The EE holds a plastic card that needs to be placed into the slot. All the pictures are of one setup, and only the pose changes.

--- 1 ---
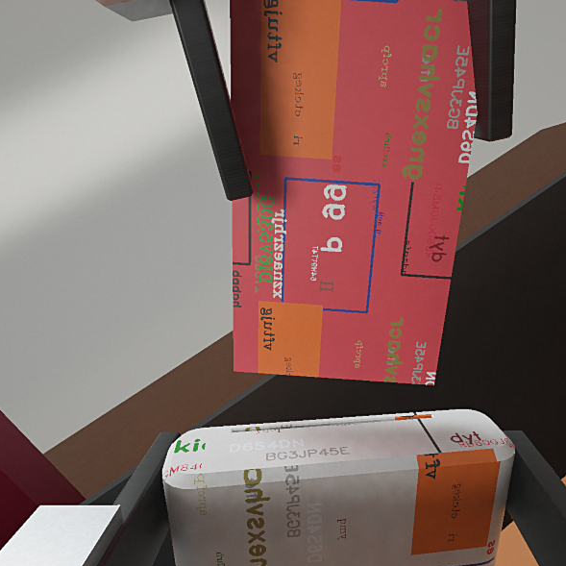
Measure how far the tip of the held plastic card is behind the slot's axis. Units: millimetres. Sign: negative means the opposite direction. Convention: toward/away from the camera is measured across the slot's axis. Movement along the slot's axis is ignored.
5

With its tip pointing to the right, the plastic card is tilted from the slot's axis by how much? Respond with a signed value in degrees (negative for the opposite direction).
-3

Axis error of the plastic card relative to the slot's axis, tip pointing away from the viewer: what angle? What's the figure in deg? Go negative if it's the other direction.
-1

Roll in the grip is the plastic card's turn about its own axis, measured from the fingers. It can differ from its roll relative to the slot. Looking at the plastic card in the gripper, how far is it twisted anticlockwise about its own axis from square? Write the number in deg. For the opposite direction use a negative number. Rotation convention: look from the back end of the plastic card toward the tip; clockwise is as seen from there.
-10

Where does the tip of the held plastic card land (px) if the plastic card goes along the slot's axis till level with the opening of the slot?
(333, 414)

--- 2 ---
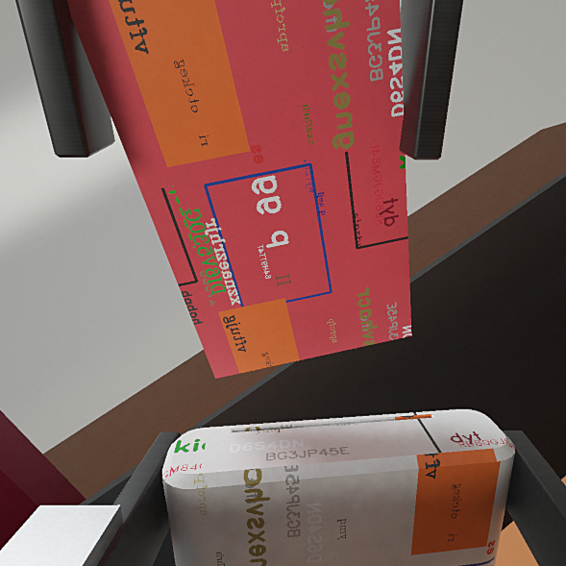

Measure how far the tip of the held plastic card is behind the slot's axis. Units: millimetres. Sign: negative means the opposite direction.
7

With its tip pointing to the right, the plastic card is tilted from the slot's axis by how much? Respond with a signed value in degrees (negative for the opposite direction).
8

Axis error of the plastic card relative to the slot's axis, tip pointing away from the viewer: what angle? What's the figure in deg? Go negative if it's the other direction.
17

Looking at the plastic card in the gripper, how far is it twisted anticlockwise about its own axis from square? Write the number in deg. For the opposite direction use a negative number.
2

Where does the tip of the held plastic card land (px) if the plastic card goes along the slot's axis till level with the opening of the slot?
(314, 410)

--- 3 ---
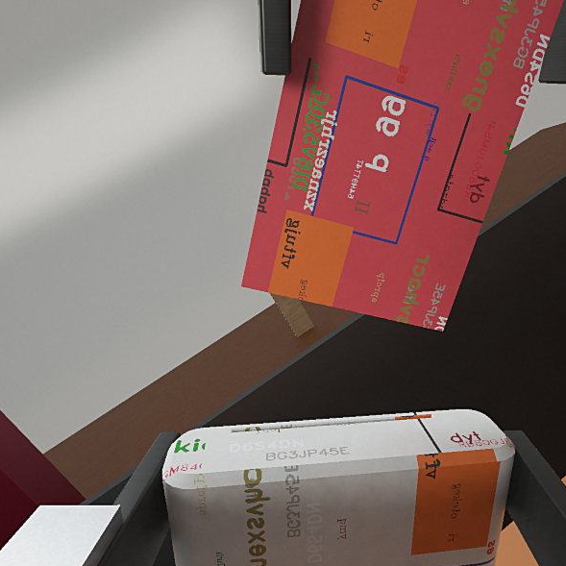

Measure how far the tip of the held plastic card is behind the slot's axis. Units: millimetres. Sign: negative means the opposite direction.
5

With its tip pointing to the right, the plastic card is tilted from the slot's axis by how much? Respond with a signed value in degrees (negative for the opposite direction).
-15

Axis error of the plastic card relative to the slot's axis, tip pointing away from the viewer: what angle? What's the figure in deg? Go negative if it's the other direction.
-3

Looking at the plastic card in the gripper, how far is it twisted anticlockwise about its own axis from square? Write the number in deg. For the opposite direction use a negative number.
0

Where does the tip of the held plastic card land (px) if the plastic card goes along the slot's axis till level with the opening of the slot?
(344, 414)

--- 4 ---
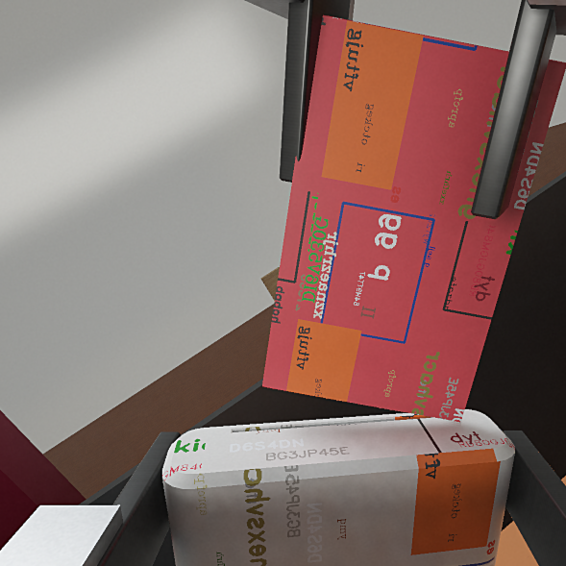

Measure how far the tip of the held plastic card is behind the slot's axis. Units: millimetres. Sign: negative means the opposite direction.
2

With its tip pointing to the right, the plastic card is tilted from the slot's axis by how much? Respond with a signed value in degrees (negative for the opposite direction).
-10

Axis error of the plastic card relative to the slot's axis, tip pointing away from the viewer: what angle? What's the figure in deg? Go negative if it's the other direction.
-4

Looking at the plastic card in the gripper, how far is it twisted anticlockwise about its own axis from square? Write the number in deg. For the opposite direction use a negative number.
22

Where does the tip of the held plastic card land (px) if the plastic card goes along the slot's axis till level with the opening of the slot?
(361, 420)

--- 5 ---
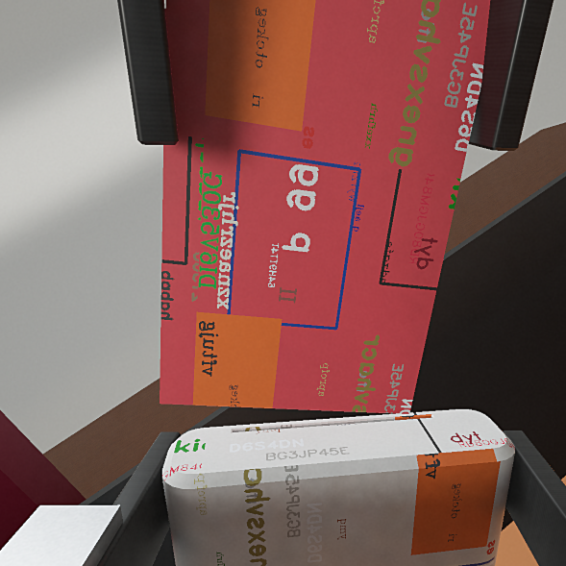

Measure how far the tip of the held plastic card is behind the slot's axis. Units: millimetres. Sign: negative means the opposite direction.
-20

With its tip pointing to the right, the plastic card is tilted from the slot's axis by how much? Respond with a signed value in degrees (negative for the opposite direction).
-8

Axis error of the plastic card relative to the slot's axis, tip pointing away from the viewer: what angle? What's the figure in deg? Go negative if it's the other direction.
-1

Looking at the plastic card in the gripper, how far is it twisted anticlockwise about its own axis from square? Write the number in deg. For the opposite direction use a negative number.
-7

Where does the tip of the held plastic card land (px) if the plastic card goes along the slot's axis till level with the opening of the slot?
(292, 468)

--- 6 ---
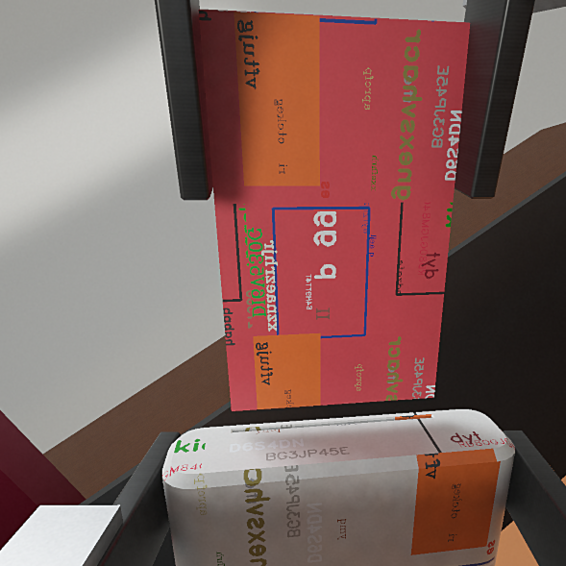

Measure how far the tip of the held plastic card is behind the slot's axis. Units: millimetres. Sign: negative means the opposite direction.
0

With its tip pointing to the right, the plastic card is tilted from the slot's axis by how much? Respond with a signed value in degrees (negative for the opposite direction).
0

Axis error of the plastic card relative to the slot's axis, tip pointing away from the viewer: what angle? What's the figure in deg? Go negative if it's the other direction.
0

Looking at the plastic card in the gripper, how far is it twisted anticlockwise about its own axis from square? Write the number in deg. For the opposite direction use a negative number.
0

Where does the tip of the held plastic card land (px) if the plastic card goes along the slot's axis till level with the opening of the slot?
(335, 423)
